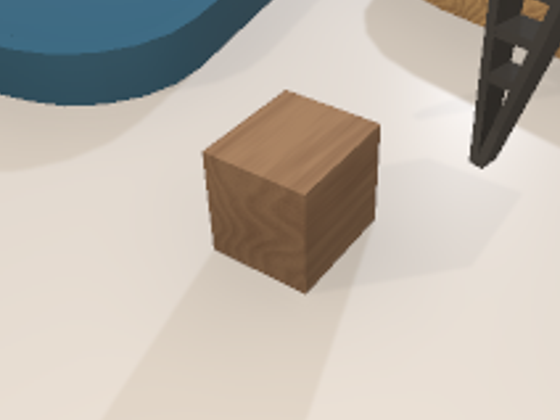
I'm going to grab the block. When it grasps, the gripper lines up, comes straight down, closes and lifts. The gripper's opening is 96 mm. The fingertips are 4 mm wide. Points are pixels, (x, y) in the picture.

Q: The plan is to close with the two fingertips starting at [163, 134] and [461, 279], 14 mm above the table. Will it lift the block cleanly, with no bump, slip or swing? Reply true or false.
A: true
